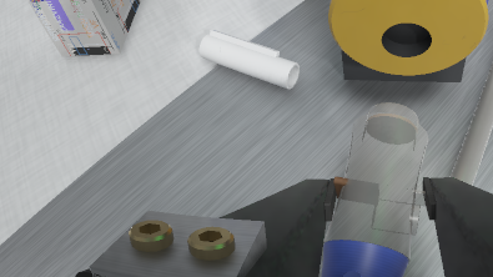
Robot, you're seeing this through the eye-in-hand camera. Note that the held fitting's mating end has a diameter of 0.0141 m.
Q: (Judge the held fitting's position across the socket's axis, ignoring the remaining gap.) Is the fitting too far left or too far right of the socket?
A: left

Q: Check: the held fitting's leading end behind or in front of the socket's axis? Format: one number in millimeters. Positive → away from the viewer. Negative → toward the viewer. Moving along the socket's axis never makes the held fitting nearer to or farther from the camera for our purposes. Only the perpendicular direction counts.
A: -0.6

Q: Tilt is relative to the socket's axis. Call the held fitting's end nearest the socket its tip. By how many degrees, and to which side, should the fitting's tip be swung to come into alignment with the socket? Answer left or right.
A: 8 degrees, left

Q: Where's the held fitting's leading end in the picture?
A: (393, 116)

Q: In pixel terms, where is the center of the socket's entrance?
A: (406, 40)

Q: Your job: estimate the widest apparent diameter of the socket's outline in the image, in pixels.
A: 50 px

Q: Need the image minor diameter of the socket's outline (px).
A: 34 px

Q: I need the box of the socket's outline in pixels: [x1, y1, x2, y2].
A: [381, 22, 431, 57]

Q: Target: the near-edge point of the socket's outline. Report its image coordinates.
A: (407, 22)

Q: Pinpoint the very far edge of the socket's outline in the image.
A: (406, 57)

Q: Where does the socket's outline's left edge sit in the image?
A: (381, 40)

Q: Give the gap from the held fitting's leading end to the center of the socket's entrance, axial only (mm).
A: 29.4 mm

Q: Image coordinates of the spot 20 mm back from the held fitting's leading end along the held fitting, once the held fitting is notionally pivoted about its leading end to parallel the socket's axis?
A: (392, 182)

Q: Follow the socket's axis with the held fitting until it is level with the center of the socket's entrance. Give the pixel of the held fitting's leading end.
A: (395, 39)
